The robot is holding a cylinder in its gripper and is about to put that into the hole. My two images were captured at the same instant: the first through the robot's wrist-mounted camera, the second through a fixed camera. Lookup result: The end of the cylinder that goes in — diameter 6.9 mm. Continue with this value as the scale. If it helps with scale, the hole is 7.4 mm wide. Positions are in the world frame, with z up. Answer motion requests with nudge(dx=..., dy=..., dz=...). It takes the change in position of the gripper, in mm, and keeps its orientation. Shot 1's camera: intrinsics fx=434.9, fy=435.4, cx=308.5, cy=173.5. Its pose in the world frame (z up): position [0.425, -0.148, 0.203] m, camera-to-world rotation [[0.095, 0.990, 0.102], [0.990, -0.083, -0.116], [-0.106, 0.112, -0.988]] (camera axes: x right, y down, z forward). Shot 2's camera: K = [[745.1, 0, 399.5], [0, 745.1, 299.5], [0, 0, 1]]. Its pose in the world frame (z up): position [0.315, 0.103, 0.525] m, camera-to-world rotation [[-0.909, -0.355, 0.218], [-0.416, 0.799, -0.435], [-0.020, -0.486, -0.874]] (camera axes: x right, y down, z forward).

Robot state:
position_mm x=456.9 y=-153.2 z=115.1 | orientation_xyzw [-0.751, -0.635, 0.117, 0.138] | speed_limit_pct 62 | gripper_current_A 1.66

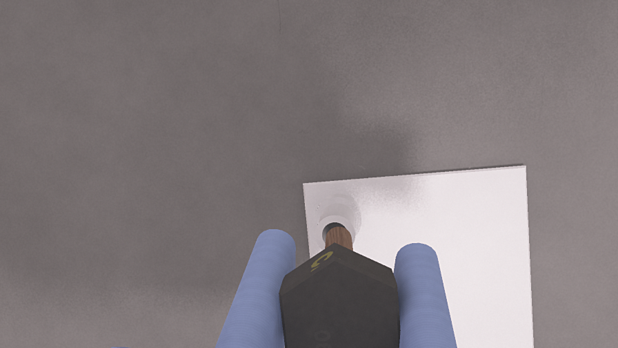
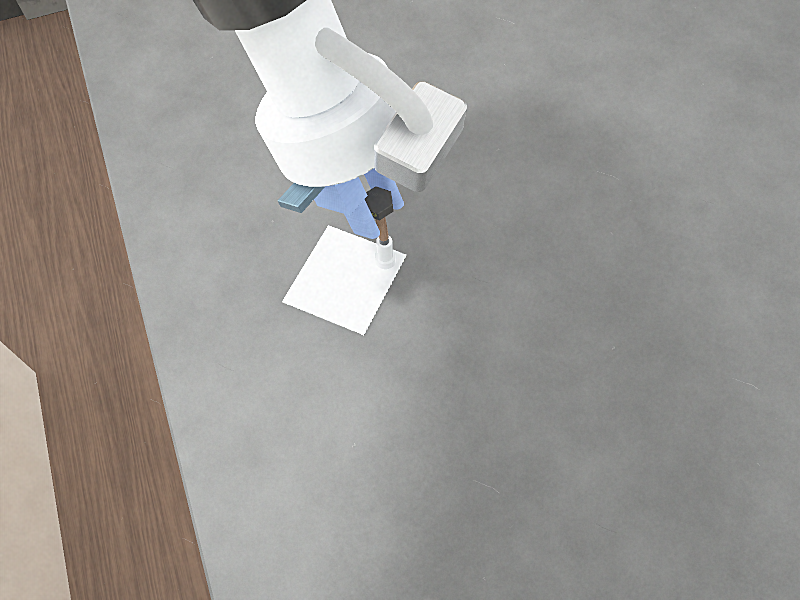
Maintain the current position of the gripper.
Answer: nudge(dx=0.0, dy=0.0, dz=0.0)
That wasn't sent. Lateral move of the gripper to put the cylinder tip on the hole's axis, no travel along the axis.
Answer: nudge(dx=0.7, dy=-1.4, dz=0.0)
